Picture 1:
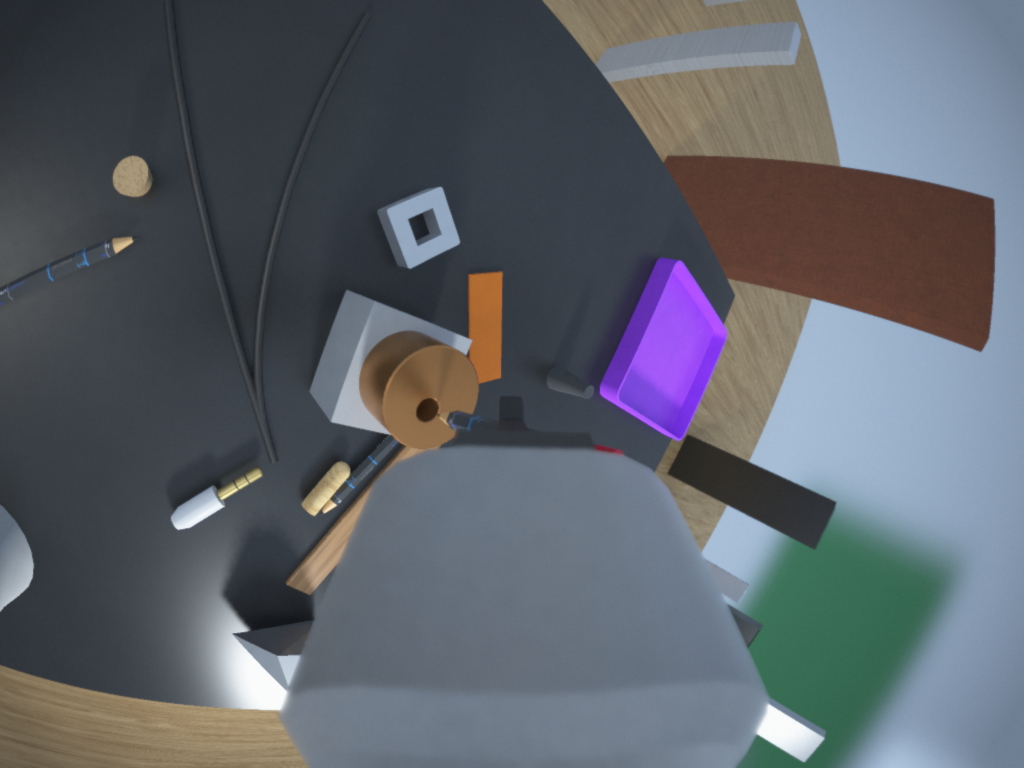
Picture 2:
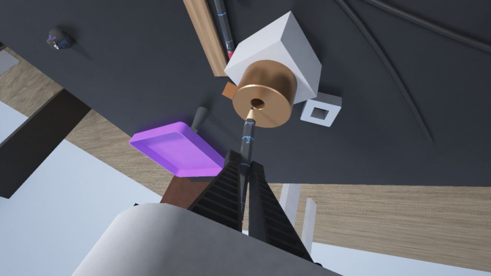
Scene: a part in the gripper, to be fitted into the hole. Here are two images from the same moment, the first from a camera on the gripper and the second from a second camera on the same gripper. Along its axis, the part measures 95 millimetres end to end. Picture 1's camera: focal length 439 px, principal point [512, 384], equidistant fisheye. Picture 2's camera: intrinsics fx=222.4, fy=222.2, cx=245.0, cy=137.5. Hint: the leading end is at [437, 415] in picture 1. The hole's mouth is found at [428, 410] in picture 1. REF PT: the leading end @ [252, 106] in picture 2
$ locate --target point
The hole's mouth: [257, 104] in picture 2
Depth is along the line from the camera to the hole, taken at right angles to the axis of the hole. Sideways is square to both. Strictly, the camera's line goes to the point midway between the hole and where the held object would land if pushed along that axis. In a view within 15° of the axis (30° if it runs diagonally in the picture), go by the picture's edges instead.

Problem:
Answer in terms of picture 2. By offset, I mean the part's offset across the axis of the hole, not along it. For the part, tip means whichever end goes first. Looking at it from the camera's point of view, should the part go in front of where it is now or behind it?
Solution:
front
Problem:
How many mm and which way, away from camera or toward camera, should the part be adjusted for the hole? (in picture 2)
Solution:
3.2 mm toward the camera.
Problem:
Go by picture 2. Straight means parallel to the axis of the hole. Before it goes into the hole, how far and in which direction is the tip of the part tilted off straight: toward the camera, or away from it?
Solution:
6.5° toward the camera
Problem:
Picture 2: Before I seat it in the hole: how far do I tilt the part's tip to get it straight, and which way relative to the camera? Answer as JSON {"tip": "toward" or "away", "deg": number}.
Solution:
{"tip": "away", "deg": 6.5}
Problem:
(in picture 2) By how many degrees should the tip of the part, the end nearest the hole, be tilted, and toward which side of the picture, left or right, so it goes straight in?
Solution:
10.6° to the right
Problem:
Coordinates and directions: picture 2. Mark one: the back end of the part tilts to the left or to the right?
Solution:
right
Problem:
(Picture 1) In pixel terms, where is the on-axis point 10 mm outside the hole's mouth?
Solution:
[439, 418]
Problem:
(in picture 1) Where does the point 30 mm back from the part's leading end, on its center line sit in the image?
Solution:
[478, 426]
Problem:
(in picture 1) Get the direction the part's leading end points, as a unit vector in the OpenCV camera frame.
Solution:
[-0.66, -0.10, 0.74]
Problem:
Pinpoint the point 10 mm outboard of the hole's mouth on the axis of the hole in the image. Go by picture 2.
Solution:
[254, 113]
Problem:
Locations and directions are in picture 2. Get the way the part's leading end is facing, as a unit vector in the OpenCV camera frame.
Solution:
[0.13, -0.89, 0.43]
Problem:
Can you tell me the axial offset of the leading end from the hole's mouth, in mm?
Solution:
1.9 mm
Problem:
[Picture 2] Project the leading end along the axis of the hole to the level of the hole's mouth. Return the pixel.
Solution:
[252, 105]
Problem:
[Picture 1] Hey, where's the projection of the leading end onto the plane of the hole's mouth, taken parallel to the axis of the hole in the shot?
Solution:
[435, 413]
